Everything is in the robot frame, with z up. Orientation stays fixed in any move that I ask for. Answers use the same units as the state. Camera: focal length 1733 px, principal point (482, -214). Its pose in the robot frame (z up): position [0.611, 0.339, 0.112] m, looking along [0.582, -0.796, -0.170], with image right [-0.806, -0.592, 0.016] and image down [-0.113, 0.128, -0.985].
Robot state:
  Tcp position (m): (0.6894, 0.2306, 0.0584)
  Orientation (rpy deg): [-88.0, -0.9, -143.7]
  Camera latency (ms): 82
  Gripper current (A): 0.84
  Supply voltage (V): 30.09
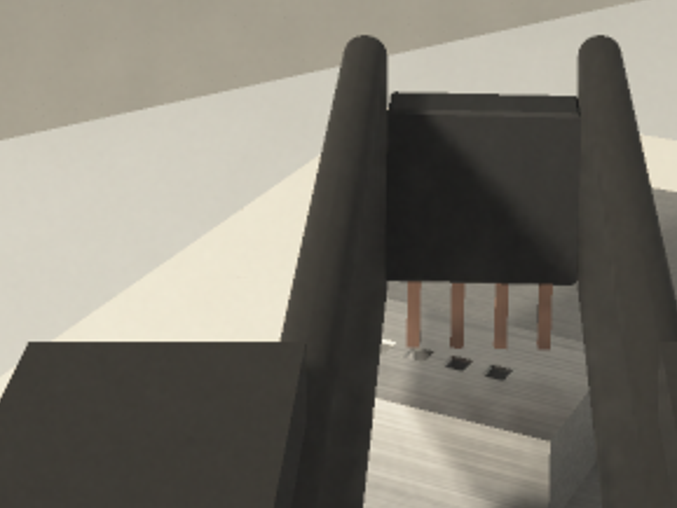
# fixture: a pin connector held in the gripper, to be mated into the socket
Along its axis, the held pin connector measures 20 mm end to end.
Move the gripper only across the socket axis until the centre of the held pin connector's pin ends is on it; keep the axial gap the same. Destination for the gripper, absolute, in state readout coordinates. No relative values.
(0.6929, 0.2314, 0.0584)
